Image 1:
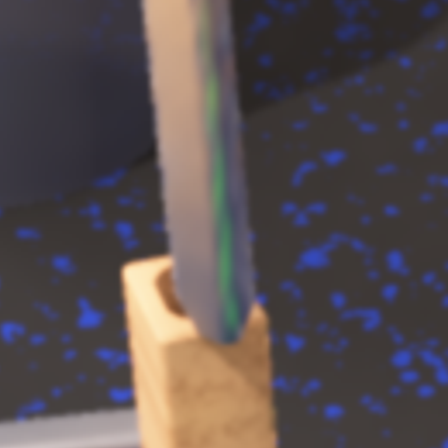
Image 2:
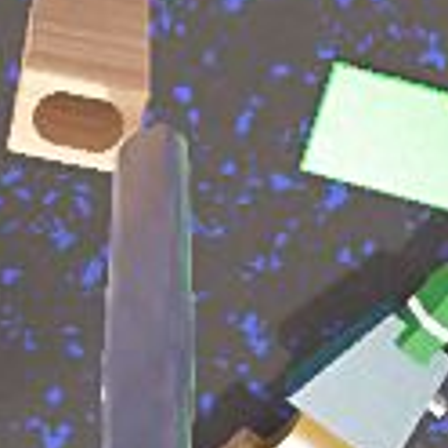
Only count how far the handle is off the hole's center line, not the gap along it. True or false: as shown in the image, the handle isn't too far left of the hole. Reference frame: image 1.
True
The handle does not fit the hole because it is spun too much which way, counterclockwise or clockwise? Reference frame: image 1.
counterclockwise
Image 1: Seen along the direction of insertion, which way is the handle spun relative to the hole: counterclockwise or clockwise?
It's spun counterclockwise.
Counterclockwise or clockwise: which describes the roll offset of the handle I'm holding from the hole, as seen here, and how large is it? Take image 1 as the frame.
Counterclockwise, 32°.
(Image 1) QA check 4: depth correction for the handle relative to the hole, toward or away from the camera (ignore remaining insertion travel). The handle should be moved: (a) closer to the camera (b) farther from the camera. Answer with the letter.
b
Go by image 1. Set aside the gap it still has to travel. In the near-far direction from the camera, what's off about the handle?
It's too near the camera.
